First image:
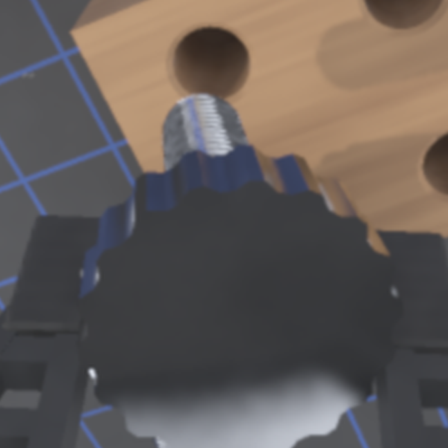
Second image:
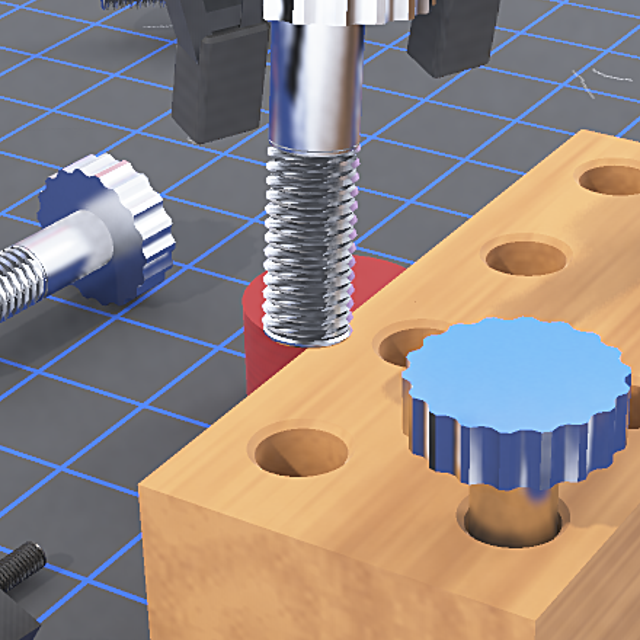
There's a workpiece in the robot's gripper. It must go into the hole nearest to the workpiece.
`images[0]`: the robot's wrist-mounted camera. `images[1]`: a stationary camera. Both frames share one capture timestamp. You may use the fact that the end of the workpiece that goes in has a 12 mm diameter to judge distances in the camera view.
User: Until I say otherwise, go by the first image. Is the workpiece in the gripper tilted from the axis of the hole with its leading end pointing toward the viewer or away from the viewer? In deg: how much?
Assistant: away, 6°
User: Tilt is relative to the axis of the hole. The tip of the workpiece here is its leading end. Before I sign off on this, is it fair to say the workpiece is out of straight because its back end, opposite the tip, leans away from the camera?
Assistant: No
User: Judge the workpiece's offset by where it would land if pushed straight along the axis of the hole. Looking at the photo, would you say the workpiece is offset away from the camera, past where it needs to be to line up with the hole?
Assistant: Yes
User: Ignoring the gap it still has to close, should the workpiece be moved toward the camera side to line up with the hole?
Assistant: Yes
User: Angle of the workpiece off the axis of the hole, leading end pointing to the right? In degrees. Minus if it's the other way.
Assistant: -7
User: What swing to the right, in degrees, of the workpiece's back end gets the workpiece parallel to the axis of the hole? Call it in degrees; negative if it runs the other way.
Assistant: -7
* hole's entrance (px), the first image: [211, 66]
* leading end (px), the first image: [202, 131]
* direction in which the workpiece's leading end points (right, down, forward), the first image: [-0.12, -0.41, 0.90]
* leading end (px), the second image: [307, 333]
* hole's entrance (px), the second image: [301, 447]
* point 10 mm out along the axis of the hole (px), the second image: [299, 384]
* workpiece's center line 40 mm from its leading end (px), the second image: [317, 34]
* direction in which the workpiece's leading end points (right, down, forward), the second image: [-0.05, 0.92, 0.39]
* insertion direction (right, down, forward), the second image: [0.00, 0.86, 0.52]
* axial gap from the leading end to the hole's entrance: 19.4 mm
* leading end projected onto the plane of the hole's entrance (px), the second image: [311, 457]
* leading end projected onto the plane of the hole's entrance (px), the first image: [209, 83]
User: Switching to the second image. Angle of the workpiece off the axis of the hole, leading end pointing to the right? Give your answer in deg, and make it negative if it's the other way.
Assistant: -4
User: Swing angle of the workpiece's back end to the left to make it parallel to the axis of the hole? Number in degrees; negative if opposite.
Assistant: 4
